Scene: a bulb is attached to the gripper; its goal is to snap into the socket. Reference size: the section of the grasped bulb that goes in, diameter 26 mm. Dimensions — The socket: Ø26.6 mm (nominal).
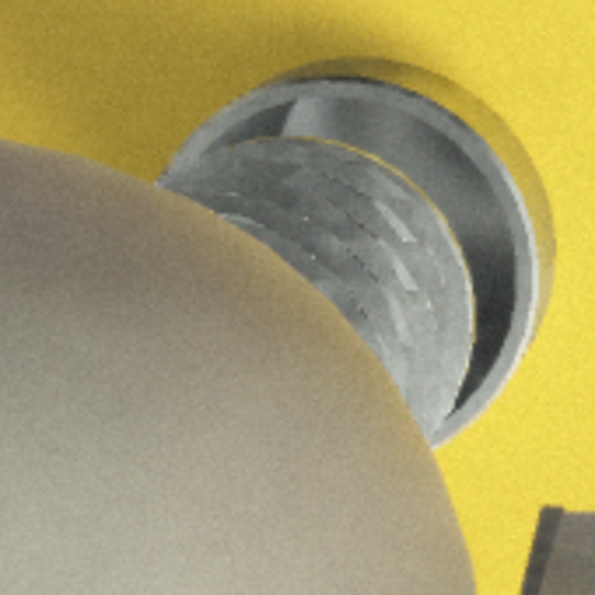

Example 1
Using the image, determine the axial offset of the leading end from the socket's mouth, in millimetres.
8.1
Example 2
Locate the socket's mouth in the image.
(335, 276)
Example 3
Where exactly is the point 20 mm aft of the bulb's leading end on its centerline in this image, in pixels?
(185, 424)
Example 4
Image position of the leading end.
(296, 312)
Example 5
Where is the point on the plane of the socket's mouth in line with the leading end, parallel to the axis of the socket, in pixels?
(332, 276)
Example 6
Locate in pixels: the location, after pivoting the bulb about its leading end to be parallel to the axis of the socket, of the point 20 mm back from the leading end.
(184, 425)
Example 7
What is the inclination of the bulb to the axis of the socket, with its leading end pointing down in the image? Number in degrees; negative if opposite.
0
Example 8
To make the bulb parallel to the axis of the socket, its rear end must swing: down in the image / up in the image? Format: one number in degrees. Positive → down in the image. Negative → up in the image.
0
